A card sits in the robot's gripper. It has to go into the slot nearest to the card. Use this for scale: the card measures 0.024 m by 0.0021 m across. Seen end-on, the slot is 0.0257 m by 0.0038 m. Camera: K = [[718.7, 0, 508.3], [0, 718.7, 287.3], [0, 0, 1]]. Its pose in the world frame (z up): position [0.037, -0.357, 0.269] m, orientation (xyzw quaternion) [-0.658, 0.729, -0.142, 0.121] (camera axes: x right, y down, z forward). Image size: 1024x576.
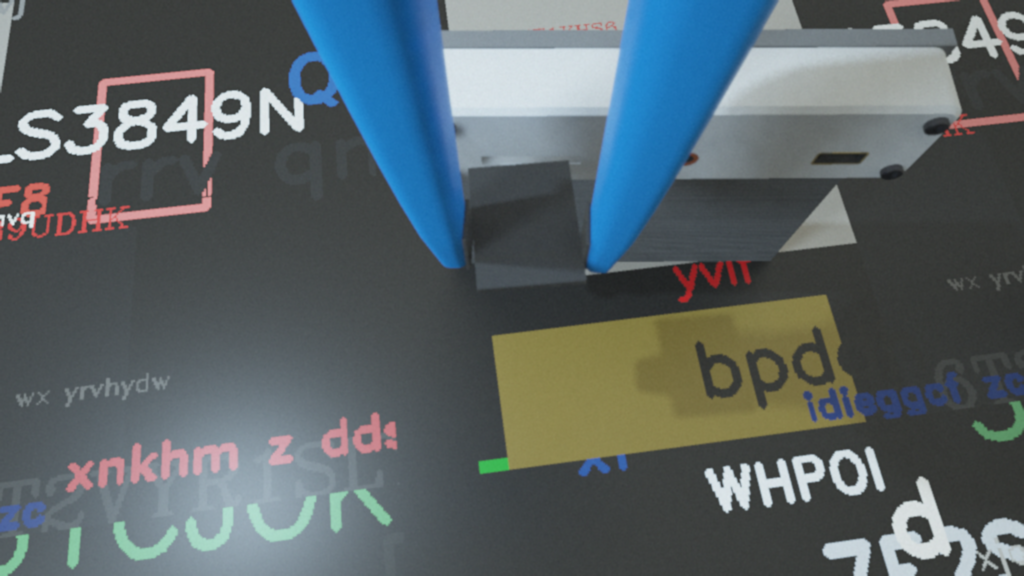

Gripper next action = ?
Tilt the card's rear end 4 degrees left and 4 degrees to the far side, pivoting on its leading end. Move the card 3.3 mm right and 12.5 mm to the far side. Then slide it straight in.
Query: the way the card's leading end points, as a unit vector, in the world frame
[1.00, -0.02, -0.07]
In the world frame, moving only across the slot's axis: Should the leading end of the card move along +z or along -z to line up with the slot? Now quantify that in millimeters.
-z, 12.4 mm
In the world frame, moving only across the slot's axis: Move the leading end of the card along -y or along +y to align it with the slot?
-y
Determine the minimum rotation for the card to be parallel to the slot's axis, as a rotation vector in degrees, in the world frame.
[0, -4, -4]
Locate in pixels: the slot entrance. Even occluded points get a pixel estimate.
[531, 160]
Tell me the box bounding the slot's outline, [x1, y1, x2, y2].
[481, 156, 581, 164]
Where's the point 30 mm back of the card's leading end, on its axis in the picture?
[530, 278]
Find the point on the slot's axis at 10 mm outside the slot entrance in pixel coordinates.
[532, 194]
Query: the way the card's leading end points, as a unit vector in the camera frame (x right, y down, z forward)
[-0.09, -0.90, 0.43]
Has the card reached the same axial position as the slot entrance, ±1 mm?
No
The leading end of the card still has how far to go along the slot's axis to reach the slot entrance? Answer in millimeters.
9.2 mm
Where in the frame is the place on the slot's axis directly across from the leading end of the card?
[532, 191]
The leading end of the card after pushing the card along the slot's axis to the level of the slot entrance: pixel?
[517, 133]
